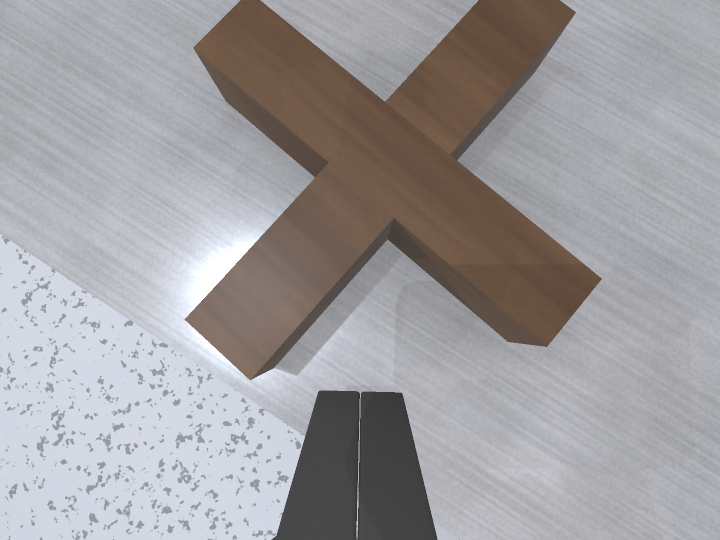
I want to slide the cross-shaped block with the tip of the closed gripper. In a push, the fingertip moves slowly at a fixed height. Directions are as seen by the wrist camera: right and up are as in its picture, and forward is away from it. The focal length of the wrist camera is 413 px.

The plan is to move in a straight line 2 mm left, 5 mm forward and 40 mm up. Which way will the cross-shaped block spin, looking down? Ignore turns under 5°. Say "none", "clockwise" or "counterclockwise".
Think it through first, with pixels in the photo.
The push goes from (359, 414) to (348, 227).
In the photo, it goes mostly up.
The center of mass is at (386, 177). Projected to the push's height, it's at (387, 170).
The push's line passes left of the center of mass.
Pushing up, left of the center of mass, turns it clockwise.
Answer: clockwise

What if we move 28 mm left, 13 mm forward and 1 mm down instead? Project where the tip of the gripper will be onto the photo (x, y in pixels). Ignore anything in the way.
(242, 399)

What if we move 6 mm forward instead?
(359, 405)

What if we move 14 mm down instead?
(359, 482)

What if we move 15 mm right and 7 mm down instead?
(429, 450)
